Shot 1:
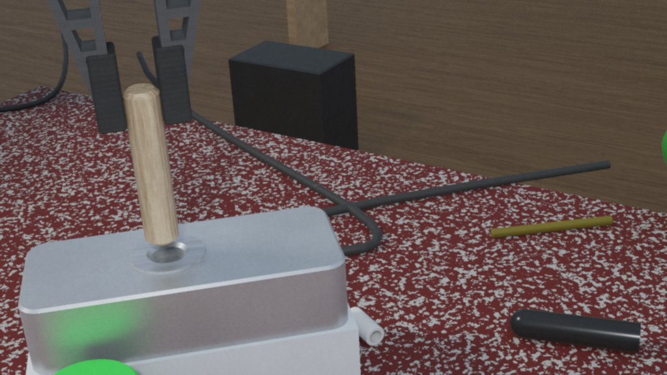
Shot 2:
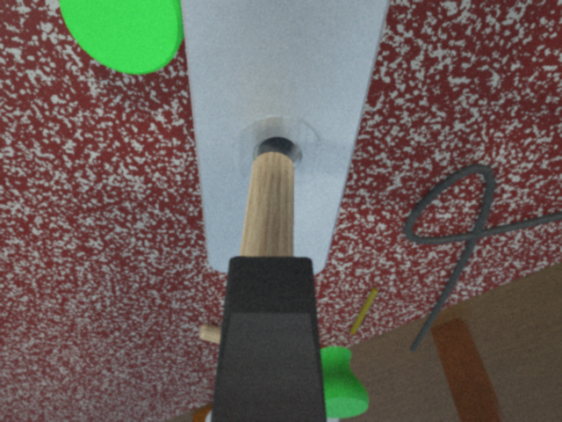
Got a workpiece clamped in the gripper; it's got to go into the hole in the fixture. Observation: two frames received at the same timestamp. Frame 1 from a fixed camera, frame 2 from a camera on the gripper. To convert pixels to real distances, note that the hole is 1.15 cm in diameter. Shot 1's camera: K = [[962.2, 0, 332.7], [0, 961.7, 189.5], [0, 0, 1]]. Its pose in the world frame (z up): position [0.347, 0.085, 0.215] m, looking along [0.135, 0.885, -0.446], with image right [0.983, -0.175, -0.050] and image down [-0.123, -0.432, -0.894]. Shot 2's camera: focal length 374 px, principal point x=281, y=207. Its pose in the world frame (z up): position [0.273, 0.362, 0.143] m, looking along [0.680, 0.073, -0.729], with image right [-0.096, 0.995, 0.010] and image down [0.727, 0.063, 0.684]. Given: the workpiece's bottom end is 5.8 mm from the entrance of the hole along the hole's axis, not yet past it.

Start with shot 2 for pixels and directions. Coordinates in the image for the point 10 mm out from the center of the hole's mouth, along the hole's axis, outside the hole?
x=277, y=179

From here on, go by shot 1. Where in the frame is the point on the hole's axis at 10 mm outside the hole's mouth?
x=163, y=225

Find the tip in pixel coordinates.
x=162, y=239

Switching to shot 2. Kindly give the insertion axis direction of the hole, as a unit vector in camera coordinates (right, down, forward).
[-0.01, -0.68, 0.73]

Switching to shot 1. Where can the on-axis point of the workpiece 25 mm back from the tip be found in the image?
x=152, y=171

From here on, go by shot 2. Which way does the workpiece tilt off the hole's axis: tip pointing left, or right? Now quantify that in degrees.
2° right

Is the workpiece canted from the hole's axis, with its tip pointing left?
No

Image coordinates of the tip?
x=273, y=166

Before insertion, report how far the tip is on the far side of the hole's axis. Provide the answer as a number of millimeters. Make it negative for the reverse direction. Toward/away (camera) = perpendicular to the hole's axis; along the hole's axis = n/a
-1.0

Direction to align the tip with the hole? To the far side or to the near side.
Far side

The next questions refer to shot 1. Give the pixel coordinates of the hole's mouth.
x=167, y=252

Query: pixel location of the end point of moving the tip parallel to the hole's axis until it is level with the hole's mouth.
x=164, y=254

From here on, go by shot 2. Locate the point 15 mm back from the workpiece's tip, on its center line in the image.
x=270, y=204

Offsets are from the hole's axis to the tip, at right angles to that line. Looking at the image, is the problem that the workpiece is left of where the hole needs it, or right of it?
It's left of it.

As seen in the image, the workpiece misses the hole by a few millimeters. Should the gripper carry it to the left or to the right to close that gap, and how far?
To the right, 1.1 mm

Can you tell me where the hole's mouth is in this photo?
x=277, y=156

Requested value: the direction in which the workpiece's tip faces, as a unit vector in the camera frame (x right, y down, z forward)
[0.03, -0.68, 0.73]

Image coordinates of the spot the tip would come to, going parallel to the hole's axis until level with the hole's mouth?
x=273, y=153

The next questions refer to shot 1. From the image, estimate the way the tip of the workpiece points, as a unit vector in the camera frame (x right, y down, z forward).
[0.04, 0.88, 0.48]
